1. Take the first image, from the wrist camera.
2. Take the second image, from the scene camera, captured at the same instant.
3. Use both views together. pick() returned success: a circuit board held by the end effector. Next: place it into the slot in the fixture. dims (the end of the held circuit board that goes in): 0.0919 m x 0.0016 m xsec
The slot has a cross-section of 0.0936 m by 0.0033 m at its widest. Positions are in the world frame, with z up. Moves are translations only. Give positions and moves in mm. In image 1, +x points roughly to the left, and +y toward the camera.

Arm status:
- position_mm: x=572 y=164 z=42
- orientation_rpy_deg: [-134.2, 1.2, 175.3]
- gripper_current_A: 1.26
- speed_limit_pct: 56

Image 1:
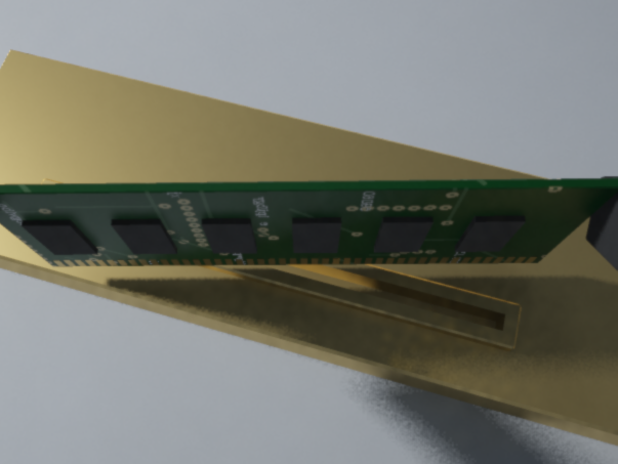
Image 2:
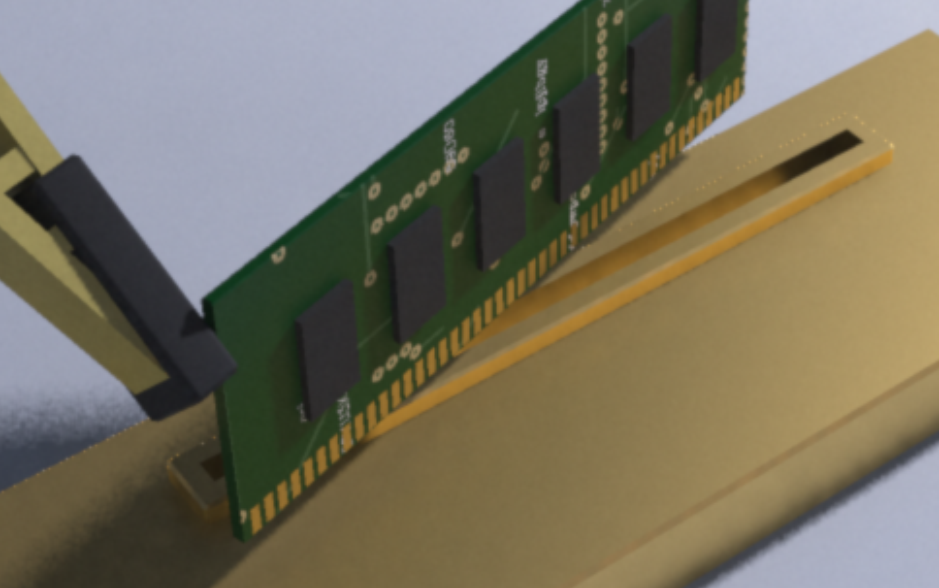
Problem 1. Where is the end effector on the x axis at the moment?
572 mm

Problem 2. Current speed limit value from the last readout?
56%
